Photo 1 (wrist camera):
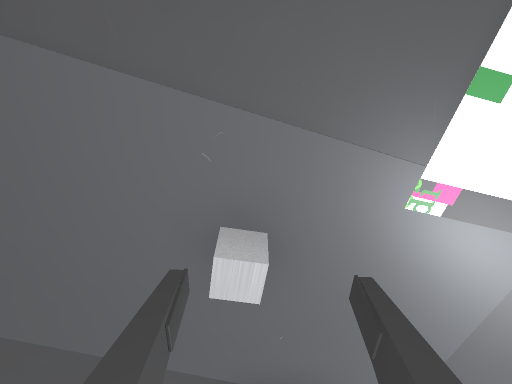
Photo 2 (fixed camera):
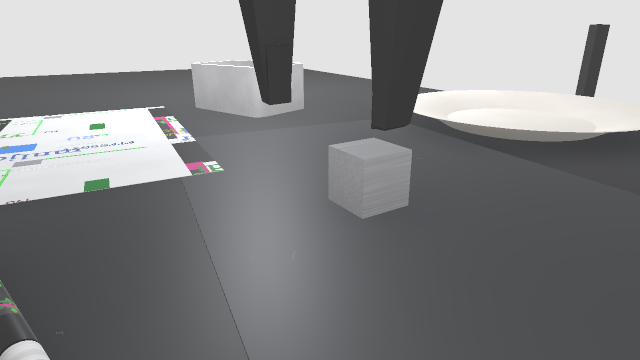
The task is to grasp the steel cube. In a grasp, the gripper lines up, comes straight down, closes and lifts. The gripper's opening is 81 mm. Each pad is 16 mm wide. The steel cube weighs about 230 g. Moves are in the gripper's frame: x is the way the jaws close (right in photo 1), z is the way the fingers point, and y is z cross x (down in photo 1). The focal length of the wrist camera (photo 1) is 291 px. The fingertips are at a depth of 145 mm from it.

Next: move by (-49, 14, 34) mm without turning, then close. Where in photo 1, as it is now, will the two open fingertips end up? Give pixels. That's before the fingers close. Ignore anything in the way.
(123, 255) and (253, 260)

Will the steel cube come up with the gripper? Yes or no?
No
